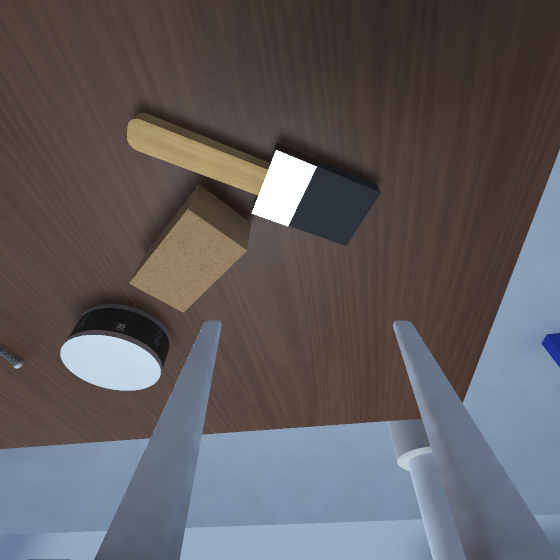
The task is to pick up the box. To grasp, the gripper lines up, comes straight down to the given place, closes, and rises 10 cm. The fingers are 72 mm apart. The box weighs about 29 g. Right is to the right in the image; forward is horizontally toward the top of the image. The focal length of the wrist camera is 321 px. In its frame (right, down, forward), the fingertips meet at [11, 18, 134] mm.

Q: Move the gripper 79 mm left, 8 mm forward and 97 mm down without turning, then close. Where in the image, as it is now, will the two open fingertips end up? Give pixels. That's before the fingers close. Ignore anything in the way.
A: [118, 198] and [231, 198]

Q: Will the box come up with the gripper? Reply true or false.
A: false

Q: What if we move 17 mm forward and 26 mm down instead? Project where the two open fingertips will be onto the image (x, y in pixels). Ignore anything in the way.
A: [225, 254] and [386, 254]
